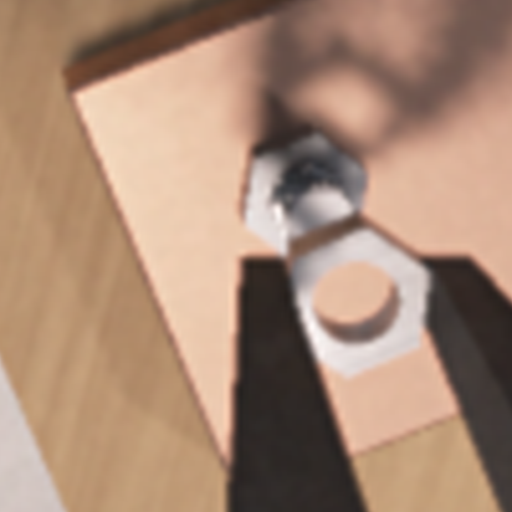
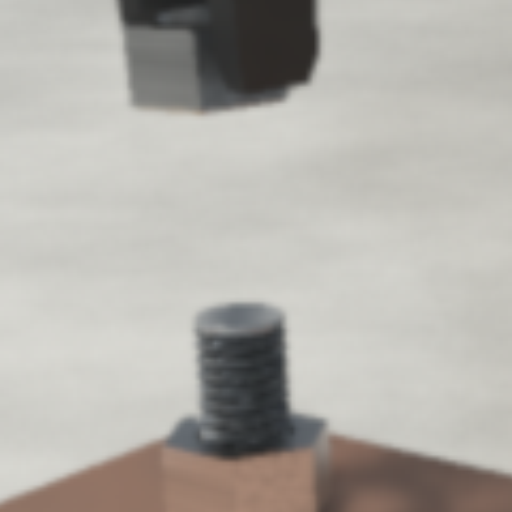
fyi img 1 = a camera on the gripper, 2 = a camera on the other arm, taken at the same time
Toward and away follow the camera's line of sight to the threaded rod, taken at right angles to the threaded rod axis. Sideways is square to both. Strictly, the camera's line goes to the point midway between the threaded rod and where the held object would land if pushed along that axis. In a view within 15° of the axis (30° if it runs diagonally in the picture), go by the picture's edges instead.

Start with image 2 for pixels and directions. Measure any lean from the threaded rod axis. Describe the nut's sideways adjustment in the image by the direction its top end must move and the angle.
Right, 3°
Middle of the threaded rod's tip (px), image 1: (321, 224)
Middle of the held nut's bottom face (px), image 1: (347, 281)
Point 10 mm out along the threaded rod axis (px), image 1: (342, 259)
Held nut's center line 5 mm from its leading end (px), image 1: (356, 303)
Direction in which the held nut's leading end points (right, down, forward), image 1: [0.00, -0.23, 0.97]
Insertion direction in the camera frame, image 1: [-0.04, -0.20, 0.98]
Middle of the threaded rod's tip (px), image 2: (239, 315)
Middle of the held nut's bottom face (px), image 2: (217, 96)
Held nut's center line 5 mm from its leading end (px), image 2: (209, 15)
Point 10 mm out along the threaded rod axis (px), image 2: (230, 159)
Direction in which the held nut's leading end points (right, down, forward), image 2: [0.07, 0.95, 0.30]
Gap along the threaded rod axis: 14.0 mm
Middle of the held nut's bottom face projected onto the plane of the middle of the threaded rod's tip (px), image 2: (230, 315)
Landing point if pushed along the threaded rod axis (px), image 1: (319, 231)
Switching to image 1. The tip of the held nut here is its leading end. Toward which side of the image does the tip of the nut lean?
Right
